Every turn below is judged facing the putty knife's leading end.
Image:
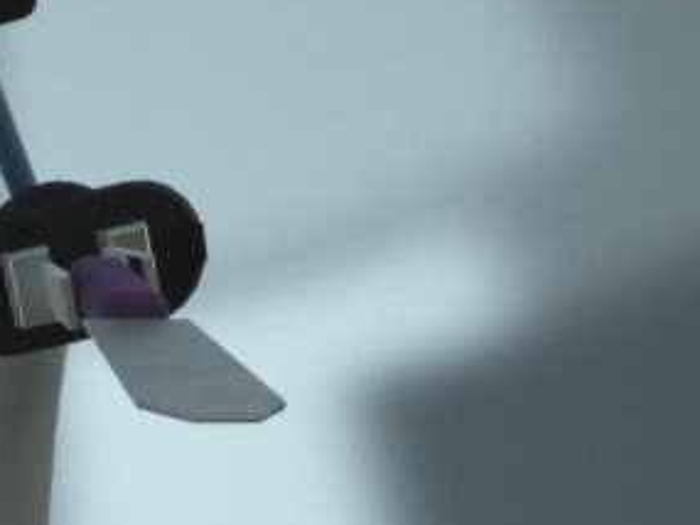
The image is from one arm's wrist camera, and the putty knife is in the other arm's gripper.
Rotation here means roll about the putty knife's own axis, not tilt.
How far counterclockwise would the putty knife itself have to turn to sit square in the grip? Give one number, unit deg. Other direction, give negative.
14
